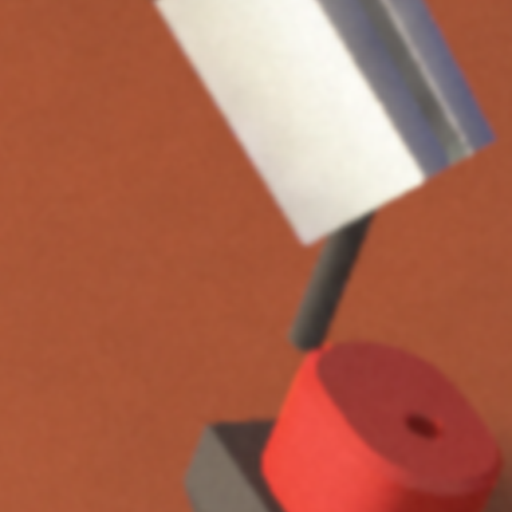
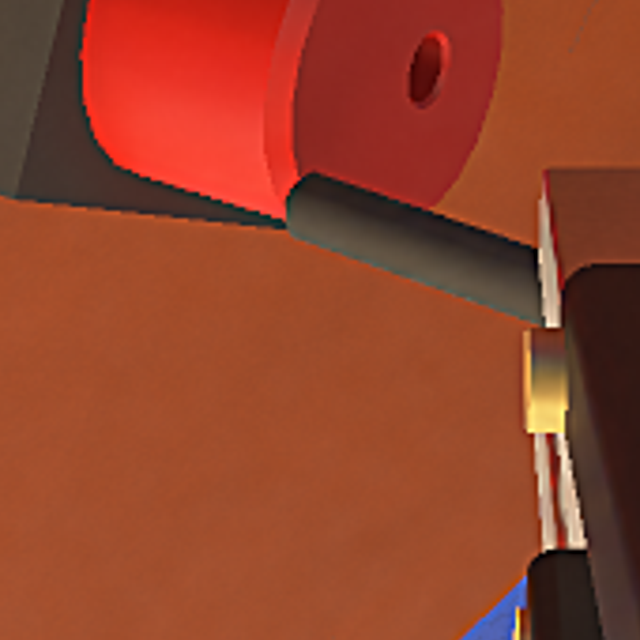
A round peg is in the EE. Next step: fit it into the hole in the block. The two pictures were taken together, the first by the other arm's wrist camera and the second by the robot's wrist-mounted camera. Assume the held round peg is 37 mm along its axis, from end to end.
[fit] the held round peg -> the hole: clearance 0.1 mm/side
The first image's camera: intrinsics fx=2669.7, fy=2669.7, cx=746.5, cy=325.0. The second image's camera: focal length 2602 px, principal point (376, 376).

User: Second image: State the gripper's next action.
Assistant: Move the round peg 11.0 mm toward the top of the picture and 14.8 mm away from the viewer. Then guide it straight in.
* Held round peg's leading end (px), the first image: (303, 345)
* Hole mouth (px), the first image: (424, 425)
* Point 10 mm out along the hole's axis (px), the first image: (452, 363)
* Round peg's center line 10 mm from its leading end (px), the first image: (328, 283)
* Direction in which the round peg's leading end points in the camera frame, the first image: [-0.39, 0.78, 0.50]
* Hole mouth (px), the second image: (429, 70)
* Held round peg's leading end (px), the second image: (296, 201)
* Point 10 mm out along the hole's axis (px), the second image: (553, 104)
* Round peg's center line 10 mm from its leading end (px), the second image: (426, 247)
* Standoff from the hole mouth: 1.3 mm
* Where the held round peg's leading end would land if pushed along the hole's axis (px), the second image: (280, 196)
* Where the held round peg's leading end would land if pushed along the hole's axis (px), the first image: (300, 353)
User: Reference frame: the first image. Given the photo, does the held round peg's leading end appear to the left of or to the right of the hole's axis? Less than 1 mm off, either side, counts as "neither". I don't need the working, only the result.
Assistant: Left
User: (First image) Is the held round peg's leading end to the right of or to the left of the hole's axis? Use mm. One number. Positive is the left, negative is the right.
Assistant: +17.9
